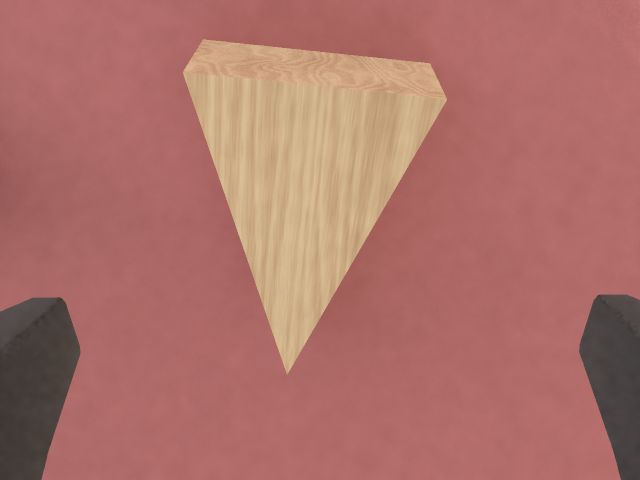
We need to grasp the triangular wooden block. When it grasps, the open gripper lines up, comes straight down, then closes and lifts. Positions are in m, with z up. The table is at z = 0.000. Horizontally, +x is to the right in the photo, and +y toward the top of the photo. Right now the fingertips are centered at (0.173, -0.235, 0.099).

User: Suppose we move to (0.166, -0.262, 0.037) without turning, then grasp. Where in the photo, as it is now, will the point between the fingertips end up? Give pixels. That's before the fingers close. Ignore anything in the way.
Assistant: (305, 255)

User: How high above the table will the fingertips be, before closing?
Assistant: 0.037 m

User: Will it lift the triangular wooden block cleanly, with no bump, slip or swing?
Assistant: No.
